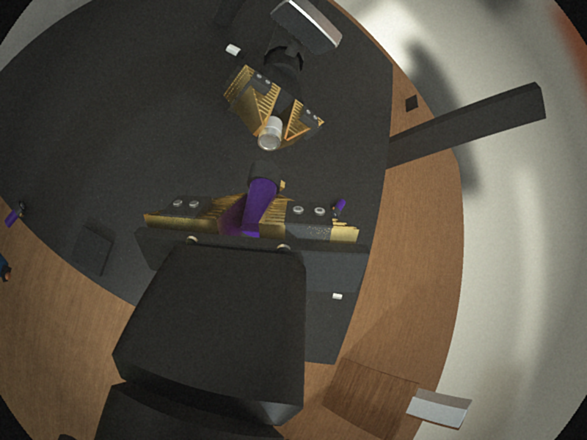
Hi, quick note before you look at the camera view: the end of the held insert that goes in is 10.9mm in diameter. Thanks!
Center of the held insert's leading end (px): (267, 164)
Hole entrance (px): (269, 142)
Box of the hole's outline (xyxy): [260, 135, 278, 149]
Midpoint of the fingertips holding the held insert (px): (261, 202)
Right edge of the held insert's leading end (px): (275, 165)
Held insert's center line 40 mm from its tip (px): (257, 217)
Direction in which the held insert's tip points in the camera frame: [0.06, -0.86, 0.51]
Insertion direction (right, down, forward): [0.02, -0.87, 0.50]
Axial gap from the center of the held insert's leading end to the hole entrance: 19 mm
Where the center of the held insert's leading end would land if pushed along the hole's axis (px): (270, 145)
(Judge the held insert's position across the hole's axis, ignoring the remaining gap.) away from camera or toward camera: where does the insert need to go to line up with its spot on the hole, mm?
toward camera, 3 mm
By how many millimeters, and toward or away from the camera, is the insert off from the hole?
3 mm away from the camera.
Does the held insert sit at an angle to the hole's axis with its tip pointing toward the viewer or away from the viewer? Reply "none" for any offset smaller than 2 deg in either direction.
none
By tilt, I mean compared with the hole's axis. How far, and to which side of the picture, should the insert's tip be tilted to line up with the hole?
2.9° to the left
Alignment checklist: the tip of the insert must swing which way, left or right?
left
